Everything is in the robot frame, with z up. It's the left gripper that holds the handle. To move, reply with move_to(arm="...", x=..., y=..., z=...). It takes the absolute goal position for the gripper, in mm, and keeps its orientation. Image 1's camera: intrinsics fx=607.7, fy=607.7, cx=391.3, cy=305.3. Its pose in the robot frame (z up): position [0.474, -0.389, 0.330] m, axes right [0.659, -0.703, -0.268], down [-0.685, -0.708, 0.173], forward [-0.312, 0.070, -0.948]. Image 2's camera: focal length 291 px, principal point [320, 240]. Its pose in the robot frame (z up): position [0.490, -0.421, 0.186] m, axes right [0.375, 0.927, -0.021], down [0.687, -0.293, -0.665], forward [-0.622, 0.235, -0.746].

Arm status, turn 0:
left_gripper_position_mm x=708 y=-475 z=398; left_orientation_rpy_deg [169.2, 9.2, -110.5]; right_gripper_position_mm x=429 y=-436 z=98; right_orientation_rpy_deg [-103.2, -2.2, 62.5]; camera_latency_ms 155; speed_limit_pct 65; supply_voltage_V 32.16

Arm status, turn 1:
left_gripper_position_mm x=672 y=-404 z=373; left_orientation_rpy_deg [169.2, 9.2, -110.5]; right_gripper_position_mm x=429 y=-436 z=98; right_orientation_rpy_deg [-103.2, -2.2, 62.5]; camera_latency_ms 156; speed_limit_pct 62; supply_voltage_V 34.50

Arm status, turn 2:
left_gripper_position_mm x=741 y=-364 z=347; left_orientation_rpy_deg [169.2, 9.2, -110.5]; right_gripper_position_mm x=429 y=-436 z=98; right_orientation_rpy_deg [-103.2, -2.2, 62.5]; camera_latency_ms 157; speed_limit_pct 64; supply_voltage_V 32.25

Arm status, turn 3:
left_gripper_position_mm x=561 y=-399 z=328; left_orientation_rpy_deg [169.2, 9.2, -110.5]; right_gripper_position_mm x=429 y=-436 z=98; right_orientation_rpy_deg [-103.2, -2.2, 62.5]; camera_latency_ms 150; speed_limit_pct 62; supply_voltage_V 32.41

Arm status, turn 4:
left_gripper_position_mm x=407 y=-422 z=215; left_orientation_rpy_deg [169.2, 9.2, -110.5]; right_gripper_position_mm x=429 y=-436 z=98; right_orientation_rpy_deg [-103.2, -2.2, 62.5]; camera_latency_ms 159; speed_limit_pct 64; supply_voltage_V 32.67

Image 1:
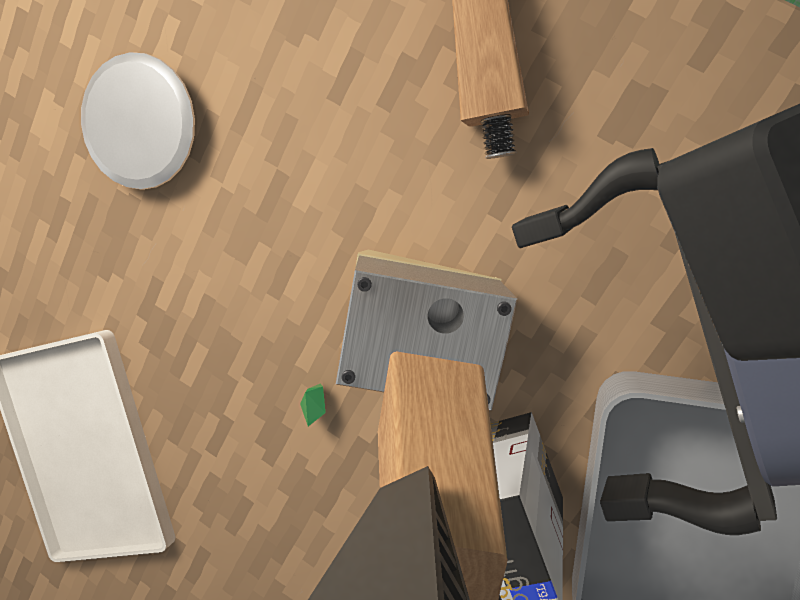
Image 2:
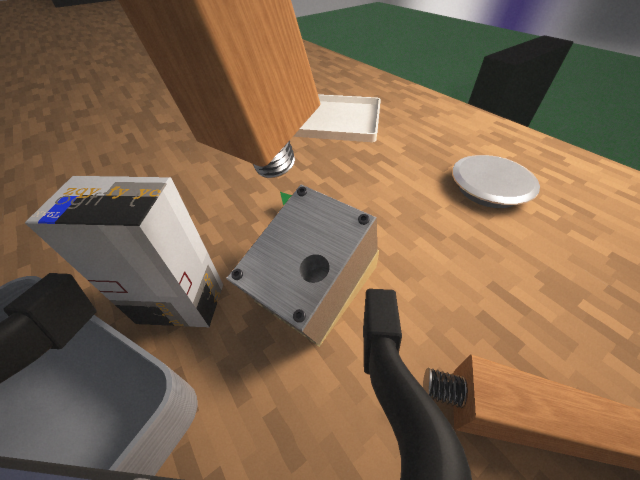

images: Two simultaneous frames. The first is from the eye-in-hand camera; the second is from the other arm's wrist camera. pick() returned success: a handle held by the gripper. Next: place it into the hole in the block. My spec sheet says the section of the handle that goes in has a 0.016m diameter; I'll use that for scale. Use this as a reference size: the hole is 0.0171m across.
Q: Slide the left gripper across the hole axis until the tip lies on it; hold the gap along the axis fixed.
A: move_to(arm="left", x=420, y=-426, z=212)
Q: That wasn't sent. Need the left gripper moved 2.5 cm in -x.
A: move_to(arm="left", x=382, y=-422, z=215)
